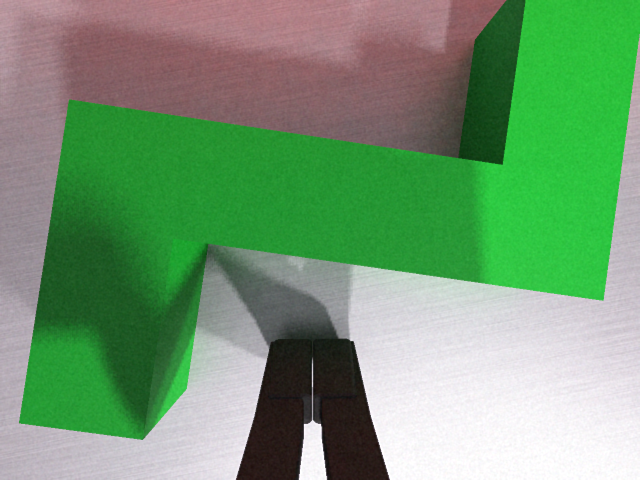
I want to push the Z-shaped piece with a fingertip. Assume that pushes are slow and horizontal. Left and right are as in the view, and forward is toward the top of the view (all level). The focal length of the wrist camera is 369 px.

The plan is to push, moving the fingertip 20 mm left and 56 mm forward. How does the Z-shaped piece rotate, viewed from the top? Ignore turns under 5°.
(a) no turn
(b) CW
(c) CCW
b

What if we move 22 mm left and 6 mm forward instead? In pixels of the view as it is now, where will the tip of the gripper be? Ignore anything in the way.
[238, 332]

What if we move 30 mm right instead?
[412, 352]

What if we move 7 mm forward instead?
[312, 330]

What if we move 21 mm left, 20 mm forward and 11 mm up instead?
[234, 290]
